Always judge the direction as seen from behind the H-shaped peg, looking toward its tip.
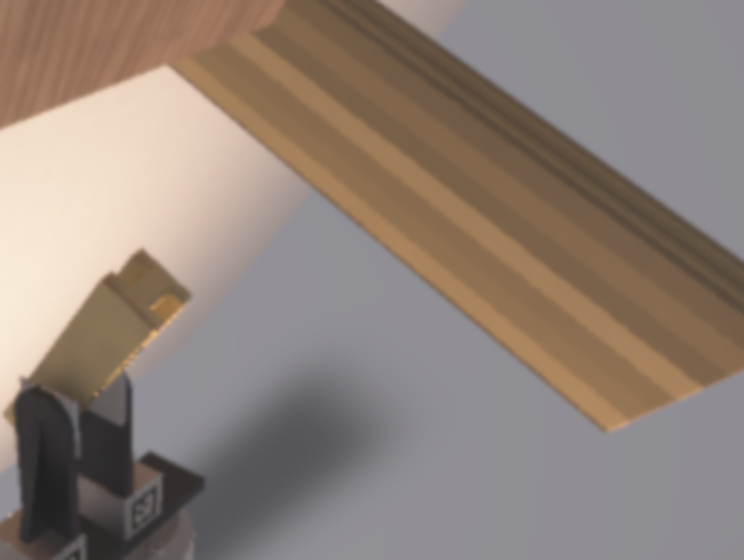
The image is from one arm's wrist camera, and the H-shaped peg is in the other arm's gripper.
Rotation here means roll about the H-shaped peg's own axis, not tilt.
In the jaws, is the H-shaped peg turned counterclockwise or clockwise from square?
Clockwise
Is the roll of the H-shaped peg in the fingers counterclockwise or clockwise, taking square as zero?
Clockwise
